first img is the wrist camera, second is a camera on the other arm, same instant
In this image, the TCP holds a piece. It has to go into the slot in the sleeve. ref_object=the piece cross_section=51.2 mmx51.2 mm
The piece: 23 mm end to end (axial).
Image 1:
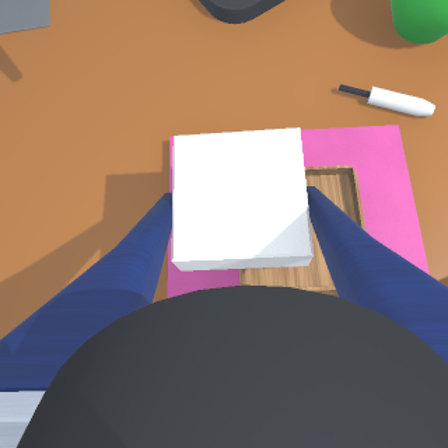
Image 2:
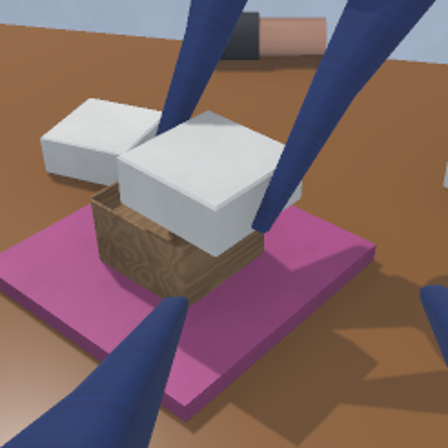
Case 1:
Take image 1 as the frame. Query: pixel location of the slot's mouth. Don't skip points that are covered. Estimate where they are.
(300, 225)
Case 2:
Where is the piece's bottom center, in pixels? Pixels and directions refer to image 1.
(241, 208)
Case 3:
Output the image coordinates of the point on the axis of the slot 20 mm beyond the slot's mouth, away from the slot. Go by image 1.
(306, 212)
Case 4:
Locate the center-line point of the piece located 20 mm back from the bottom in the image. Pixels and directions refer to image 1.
(238, 192)
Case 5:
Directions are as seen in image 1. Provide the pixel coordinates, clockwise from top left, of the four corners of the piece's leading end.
(184, 159), (293, 152), (305, 263), (183, 268)
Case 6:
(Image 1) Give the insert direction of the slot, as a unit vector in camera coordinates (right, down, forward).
[0.07, 0.39, 0.92]
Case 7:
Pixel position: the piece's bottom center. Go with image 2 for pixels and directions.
(211, 202)
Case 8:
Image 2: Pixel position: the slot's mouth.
(178, 194)
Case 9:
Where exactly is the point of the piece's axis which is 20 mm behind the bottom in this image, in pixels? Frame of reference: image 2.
(211, 160)
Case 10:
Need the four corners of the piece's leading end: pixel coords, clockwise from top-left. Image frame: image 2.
(124, 204), (208, 156), (297, 200), (215, 257)
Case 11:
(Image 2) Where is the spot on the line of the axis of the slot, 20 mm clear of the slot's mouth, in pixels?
(175, 154)
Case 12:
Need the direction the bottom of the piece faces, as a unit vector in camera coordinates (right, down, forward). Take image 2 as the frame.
[-0.04, 0.77, 0.63]
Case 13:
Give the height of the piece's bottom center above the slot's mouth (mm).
10.2 mm
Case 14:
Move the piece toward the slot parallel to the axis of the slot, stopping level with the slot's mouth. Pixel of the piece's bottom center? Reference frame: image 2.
(212, 222)
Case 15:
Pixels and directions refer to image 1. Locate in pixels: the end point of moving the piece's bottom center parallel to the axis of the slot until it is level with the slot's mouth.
(241, 215)
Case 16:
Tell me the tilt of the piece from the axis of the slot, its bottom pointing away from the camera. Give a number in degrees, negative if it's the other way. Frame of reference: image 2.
+1.2
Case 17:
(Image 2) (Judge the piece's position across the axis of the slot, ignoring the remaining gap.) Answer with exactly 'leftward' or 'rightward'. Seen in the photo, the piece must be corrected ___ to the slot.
leftward
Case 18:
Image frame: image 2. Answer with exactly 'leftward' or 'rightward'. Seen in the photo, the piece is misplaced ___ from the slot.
rightward
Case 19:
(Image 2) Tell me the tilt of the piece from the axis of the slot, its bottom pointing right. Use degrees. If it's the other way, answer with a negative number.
-1.4
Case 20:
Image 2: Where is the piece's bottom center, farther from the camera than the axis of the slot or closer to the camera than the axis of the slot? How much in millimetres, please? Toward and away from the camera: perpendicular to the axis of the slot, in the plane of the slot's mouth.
closer, 22.5 mm
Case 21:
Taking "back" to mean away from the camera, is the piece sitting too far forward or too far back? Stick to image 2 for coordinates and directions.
too far forward
